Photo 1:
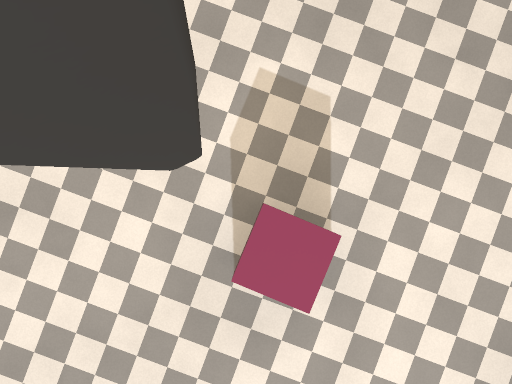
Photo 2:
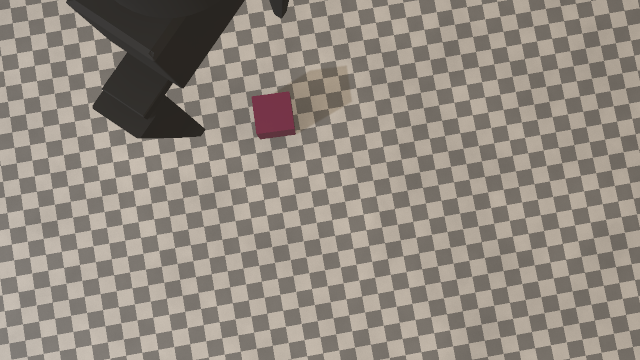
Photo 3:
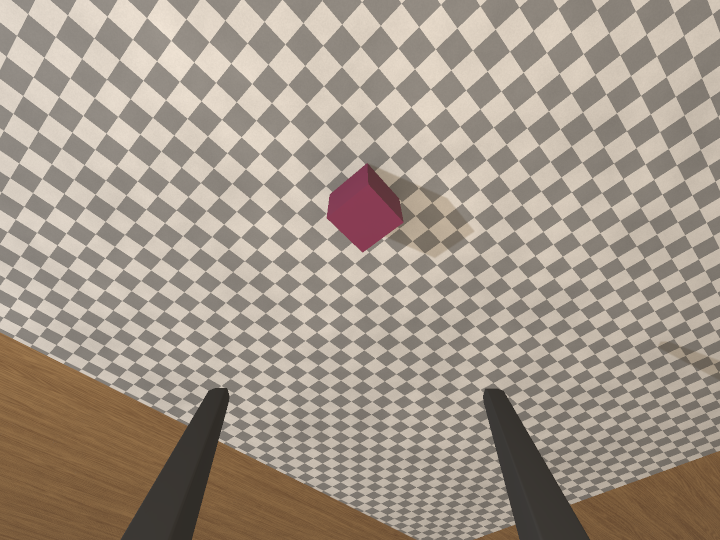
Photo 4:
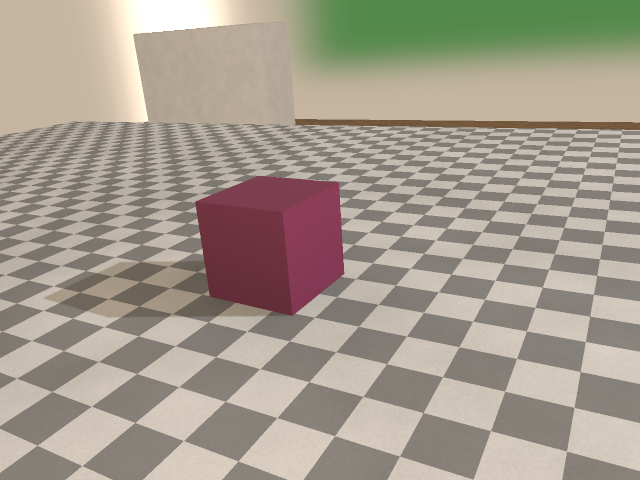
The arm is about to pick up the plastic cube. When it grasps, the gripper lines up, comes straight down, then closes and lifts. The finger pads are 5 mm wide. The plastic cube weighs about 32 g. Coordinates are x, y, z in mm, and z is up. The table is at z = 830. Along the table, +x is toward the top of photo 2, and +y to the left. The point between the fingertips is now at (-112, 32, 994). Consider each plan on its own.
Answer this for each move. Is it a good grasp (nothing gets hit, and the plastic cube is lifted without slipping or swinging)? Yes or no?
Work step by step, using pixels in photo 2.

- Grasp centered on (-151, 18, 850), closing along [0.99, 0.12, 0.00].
Open fingertips: (273, 111) and (284, 206)
Their height above the table: 20 mm
Way in: a finger hits the plastic cube at (274, 108).
Answer: No

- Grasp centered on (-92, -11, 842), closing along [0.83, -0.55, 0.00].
Open fingertips: (286, 132) and (338, 55)
Their height above the table: 12 mm
Way in: a finger hits the plastic cube at (283, 127).
Answer: No

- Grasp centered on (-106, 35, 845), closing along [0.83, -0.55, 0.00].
Open fingertips: (234, 147) and (286, 70)
Their height above the table: 15 mm
Way in: clear.
The fingers overlap it by 17 mm from their tips.
They meet a corner or a slope.
That's too steep for friction to hold.
Answer: No

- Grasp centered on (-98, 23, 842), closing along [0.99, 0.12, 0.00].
Open fingertips: (269, 55) and (280, 146)
Their height above the table: 12 mm
Way in: clear.
The fingers overlap it by 21 mm from their tips.
Width at the pads: 32 mm
Once gripped, the pads press on it head-on.
Weight: about 32 g
Center of mass: (274, 116), 2 mm horizontally from the middle of where it's gripped
The pads can hold that.
Answer: Yes

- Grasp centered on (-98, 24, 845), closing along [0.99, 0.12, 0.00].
Open fingertips: (267, 54) and (279, 146)
Their height above the table: 15 mm
Way in: clear.
The fingers overlap it by 18 mm from their tips.
Width at the pads: 32 mm
Once gripped, the pads press on it head-on.
Weight: about 32 g
Center of mass: (274, 116), 1 mm horizontally from the middle of where it's gripped
The pads can hold that.
Answer: Yes
